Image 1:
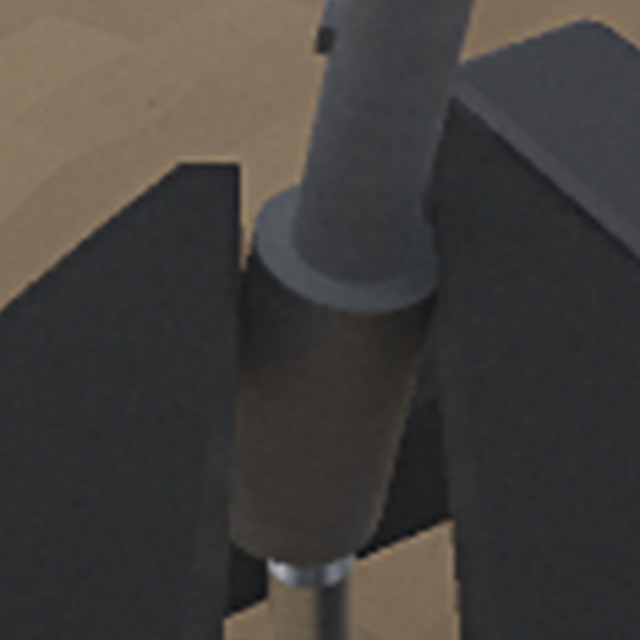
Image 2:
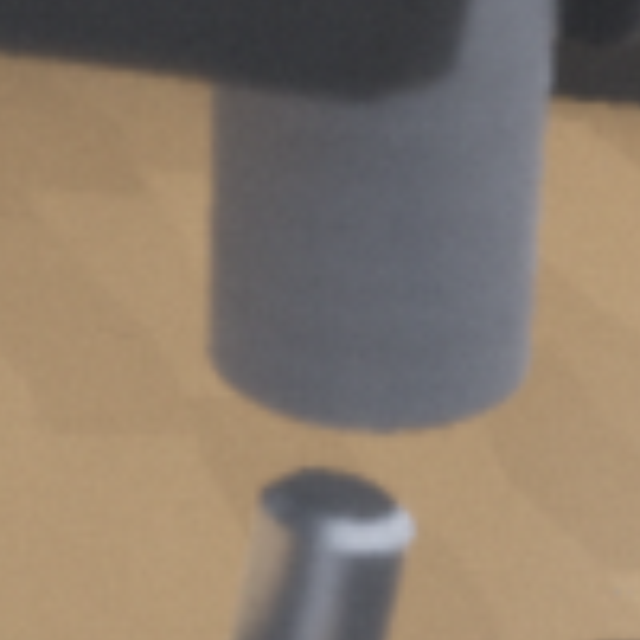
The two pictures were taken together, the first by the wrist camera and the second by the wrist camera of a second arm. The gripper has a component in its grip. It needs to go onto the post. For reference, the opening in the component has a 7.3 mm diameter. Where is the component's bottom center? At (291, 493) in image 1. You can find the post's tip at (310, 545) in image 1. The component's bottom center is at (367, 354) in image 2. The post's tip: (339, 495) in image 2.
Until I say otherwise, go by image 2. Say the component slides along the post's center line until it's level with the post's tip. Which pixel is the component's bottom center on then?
(339, 479)
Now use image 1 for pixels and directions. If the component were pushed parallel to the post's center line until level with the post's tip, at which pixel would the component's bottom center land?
(292, 555)
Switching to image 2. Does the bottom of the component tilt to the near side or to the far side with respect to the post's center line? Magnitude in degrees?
8° to the far side
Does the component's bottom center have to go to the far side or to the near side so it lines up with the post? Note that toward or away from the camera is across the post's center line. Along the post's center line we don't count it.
near side
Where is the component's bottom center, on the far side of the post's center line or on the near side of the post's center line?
far side
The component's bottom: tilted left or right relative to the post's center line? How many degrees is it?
9° right
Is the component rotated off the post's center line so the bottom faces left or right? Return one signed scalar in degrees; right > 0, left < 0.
9
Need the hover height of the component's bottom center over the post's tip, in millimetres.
6.0
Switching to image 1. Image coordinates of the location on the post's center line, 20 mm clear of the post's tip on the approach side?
(305, 336)
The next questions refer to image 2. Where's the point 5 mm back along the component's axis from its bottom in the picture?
(371, 251)
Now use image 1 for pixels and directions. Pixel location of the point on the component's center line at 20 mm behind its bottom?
(338, 292)
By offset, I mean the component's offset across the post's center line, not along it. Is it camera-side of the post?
Yes.
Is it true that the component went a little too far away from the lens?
No
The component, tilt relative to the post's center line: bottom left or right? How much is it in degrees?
11° left
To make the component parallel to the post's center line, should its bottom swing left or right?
right
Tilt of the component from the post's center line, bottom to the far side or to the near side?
far side
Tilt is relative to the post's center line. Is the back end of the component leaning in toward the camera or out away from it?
toward
